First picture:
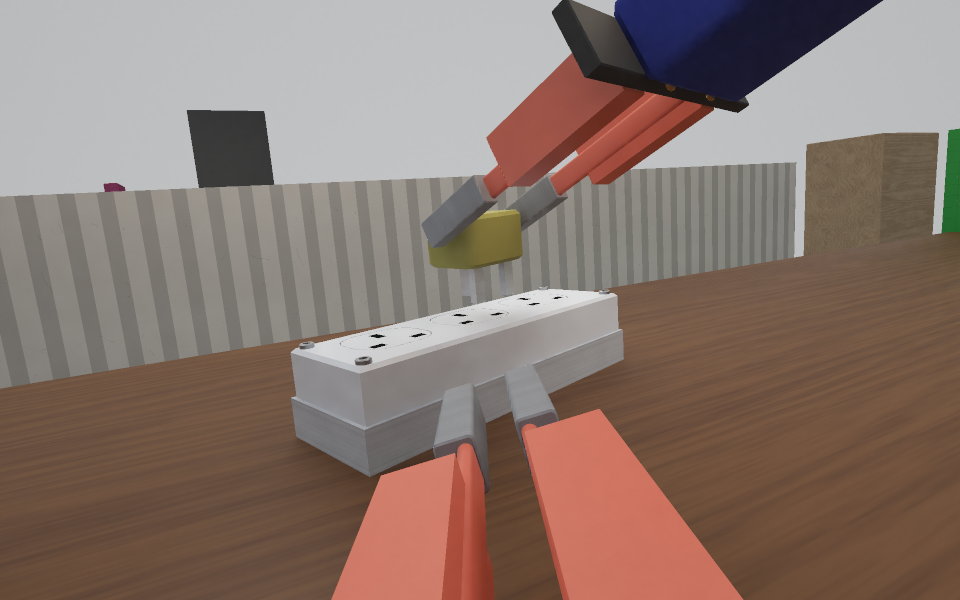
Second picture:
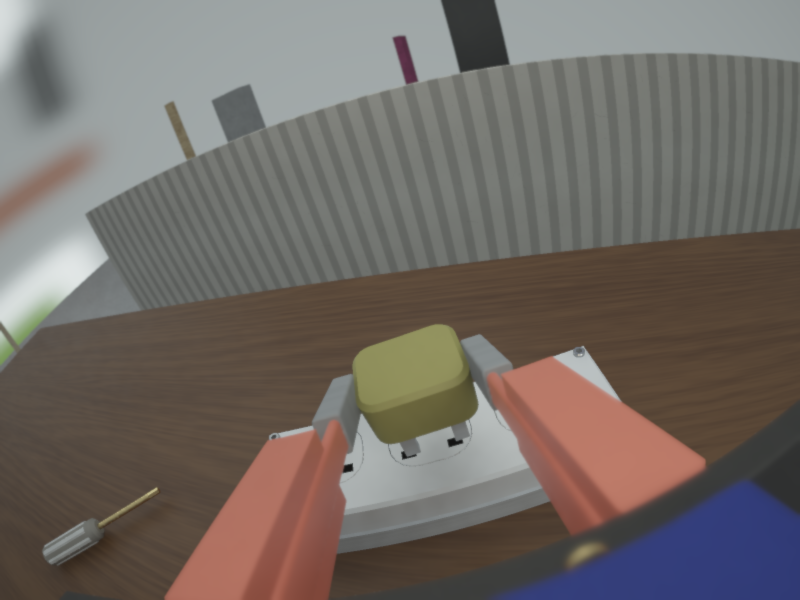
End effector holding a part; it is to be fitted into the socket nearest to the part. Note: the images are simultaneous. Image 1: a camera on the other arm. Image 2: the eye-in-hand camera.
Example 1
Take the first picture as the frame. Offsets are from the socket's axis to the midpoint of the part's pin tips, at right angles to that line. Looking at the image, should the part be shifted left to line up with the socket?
Yes

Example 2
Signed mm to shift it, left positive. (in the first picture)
6 mm

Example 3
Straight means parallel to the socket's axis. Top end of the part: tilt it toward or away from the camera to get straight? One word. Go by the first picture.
away

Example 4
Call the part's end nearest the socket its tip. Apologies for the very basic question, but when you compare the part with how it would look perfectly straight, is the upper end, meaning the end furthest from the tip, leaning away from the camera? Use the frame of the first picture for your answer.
No

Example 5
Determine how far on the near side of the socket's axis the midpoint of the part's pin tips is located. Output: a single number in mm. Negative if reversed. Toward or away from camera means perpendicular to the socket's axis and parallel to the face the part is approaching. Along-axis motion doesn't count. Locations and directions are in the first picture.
2
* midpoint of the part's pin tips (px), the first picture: (480, 297)
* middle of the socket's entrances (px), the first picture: (469, 316)
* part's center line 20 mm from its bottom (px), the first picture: (476, 259)
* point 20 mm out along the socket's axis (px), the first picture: (466, 279)
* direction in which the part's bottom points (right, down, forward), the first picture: [0.08, 0.98, 0.20]
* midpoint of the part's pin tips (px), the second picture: (433, 427)
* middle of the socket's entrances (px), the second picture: (428, 432)
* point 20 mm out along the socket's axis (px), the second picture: (418, 406)
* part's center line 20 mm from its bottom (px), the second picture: (421, 400)
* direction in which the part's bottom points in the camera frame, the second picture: [0.29, 0.77, 0.56]
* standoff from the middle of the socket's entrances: 10 mm
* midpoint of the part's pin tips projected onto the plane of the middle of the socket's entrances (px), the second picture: (437, 439)
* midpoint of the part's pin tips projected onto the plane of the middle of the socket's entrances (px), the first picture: (481, 316)

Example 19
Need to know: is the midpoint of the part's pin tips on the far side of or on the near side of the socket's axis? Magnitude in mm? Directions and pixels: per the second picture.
near side, 6 mm
